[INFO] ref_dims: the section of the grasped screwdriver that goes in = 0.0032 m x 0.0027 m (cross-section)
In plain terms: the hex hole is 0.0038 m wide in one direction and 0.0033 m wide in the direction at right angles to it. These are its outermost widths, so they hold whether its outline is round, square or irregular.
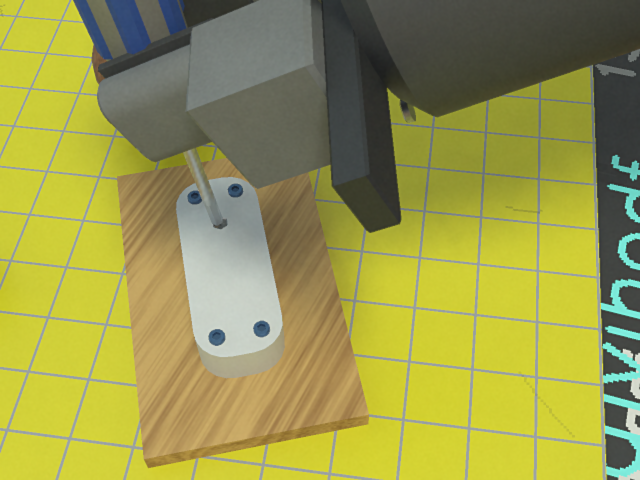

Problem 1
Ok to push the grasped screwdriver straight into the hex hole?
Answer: Not yet. Tilt the grasped screwdriver's top 6° to the right and 4° away from the viewer, pivoting on its bottom. Roll it 9° anticlockwise, as seen from its top. Move the grasped screwdriver 0.001 m to the right and 0.001 m toward the viewer. Then guide it straight in.

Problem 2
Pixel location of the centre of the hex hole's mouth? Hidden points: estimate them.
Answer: (220, 222)

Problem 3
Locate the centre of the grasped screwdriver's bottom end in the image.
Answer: (217, 220)

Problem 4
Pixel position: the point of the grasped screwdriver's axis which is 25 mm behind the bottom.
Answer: (196, 167)

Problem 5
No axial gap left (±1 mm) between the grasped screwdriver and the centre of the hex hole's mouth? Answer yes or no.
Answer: yes

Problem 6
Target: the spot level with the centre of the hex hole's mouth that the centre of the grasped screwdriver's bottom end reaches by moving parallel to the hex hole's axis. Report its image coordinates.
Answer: (217, 221)

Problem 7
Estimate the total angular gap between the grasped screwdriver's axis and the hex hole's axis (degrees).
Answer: 7°
